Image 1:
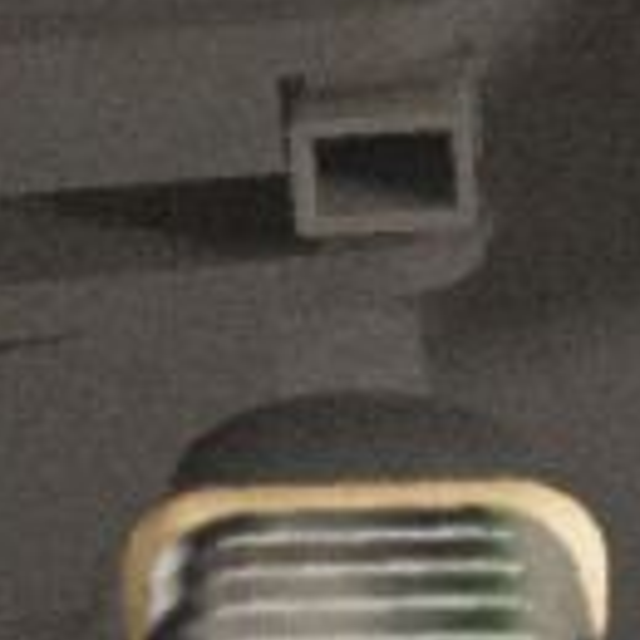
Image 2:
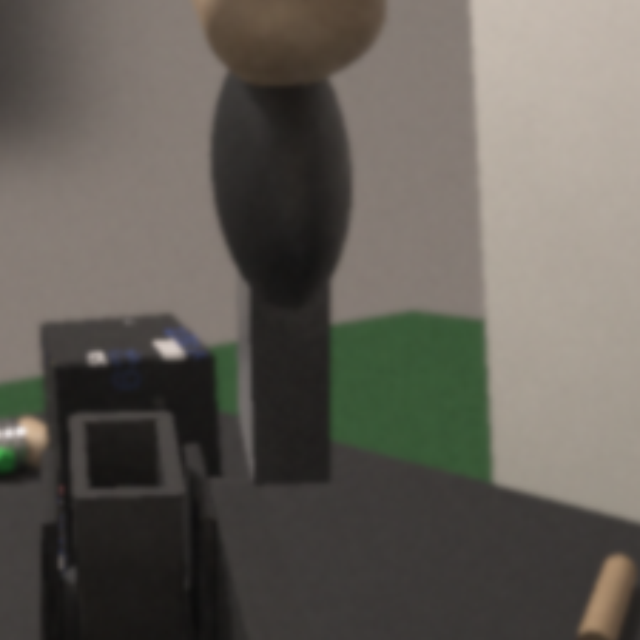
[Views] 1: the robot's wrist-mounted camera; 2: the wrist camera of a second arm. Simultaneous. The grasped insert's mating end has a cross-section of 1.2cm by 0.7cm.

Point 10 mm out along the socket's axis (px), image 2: [122, 360]
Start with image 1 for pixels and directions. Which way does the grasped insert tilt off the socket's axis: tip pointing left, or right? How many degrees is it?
Left, 1 deg
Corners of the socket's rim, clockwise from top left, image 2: [85, 422], [156, 419], [166, 485], [89, 487]
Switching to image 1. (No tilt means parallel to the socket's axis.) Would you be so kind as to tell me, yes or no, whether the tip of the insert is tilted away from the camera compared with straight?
Yes
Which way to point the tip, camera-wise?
Toward the camera.
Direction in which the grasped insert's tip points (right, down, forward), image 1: [0.03, -0.27, 0.96]
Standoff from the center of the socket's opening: 2 mm
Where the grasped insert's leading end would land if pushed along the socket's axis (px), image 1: [346, 337]
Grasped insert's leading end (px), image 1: [346, 346]
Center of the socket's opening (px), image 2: [124, 452]
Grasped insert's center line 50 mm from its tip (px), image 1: [366, 630]
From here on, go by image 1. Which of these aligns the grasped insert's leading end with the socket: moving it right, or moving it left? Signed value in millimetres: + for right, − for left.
3
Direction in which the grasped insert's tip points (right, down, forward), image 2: [0.07, 0.95, 0.31]
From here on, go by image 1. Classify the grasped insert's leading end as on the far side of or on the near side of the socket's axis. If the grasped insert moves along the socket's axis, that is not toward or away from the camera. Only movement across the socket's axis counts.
Far side
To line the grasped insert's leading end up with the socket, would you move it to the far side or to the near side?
Near side
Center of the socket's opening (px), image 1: [382, 174]
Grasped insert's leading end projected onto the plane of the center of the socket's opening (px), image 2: [283, 469]
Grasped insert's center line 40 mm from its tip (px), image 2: [276, 34]
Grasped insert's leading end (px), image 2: [283, 452]
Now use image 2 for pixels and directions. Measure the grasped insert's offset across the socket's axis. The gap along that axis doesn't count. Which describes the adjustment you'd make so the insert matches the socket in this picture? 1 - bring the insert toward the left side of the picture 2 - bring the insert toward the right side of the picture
1
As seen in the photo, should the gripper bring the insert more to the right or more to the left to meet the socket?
It should bring it more to the left.
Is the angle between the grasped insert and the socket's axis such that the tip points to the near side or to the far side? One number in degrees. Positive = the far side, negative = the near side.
-1
